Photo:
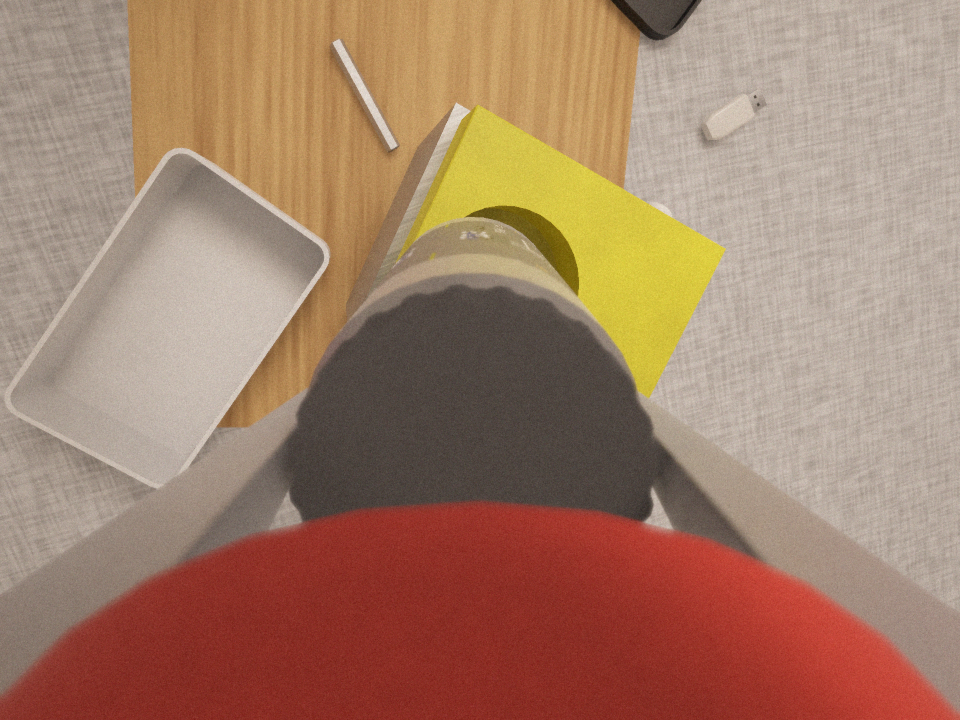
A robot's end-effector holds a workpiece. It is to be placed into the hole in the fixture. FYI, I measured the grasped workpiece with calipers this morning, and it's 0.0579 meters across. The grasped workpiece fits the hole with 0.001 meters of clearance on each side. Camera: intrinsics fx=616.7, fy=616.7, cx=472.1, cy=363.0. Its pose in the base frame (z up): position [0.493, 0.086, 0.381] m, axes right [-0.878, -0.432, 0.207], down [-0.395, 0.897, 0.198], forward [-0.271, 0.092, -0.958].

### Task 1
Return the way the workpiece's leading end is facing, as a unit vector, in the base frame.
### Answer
[-0.14, -0.18, -0.97]

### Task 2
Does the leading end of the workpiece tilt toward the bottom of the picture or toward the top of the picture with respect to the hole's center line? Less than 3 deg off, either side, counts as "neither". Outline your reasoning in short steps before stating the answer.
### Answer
Leading end at (472, 298)
50 mm back along its center line: (472, 334)
If it were straight, that would be at (509, 316)
The difference has a component of 17.5 px toward the bottom of the picture
At about 3.51 px/mm, that's 17.5 / 3.51 = 5.0 mm
Its back end leans asin(5.0 / 50) = 6° that way, so its leading end points toward the top of the picture
Answer: Up

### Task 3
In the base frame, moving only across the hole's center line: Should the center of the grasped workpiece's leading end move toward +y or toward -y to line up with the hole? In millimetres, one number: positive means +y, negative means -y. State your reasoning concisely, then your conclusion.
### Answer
Move to the right ≈ 13.9 mm, along [-0.90, -0.44, 0.00]
Move toward the bottom of the picture ≈ -3.2 mm, along [-0.44, 0.90, 0.00]
y: 13.9 × -0.44 + -3.2 × 0.9 = -9.0 mm
Answer: -9.0

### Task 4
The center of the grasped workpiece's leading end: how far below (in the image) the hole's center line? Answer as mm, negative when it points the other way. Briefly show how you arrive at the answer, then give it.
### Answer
Leading end at (472, 298), hole at (504, 287)
Gap along the axis ≈ 8.4 mm
Pushed straight in, it lands at (467, 296)
Its miss has a component of 8.7 px toward the bottom of the picture
Scale that way ≈ 2.68 px/mm
Offset = 8.7 / 2.68 = 3.2 mm
Answer: 3.2

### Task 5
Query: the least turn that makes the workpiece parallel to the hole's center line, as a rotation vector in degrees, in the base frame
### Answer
[10, -8, 0]

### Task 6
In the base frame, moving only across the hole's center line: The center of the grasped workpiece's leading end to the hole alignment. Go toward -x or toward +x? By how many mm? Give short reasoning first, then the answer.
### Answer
Move to the right ≈ 13.9 mm, along [-0.90, -0.44, 0.00]
Move toward the bottom of the picture ≈ -3.2 mm, along [-0.44, 0.90, 0.00]
x: 13.9 × -0.9 + -3.2 × -0.44 = -11.1 mm
Answer: -x, 11.1 mm

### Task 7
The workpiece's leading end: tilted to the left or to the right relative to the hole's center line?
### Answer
Right

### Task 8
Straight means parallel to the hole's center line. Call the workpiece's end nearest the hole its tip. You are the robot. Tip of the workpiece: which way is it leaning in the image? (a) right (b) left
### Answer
a
